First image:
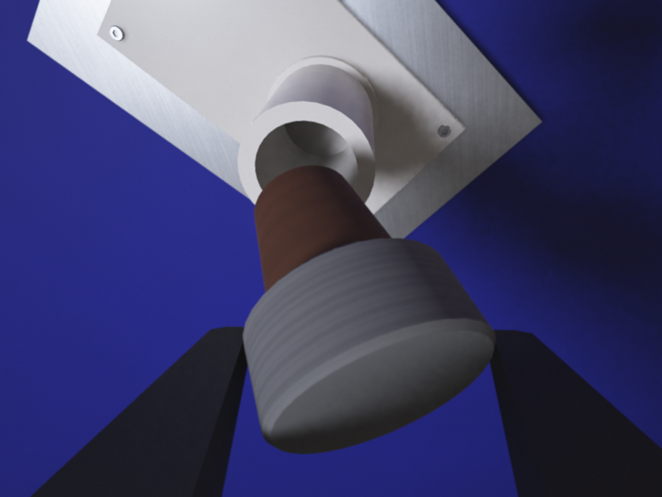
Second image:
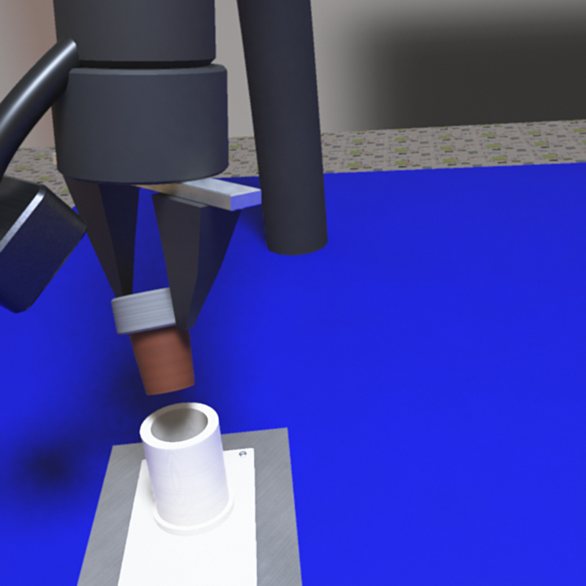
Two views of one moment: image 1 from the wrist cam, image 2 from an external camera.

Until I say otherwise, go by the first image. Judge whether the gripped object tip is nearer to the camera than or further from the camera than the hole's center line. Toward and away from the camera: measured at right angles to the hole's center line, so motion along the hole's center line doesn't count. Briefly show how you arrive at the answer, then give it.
The first image: tip at (304, 207), hole at (306, 172)
The second image: tip at (170, 389), hole at (179, 424)
Let g be the gap along the axis, d the offset away from the first image's camera, and s the offset to the right in the first image
s ≈ 1.8 mm
In the first image it looks 7.4 mm out along the axis: 0.43 g + 0.9 d - 0.02 s = 7.4
In the second image it looks 16.2 mm out along the axis: 0.83 g + 0.13 d + 0.55 s = 16.2
Solving: g = 18.4 mm, d = -0.5 mm
Answer: nearer
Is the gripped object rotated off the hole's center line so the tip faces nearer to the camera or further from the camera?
nearer
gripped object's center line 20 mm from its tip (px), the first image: (333, 276)
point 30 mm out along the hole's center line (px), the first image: (287, 237)
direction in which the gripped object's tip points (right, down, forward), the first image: [-0.33, -0.70, 0.64]
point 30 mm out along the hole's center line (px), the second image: (169, 368)
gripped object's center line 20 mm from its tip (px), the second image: (162, 345)
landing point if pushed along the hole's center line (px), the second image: (176, 423)
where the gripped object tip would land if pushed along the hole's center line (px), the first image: (313, 172)
